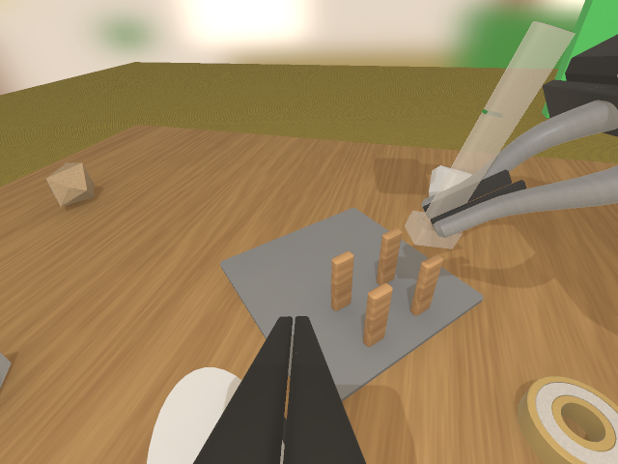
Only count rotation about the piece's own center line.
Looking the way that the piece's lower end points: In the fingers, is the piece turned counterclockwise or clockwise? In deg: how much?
14° counterclockwise

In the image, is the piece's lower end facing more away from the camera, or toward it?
away
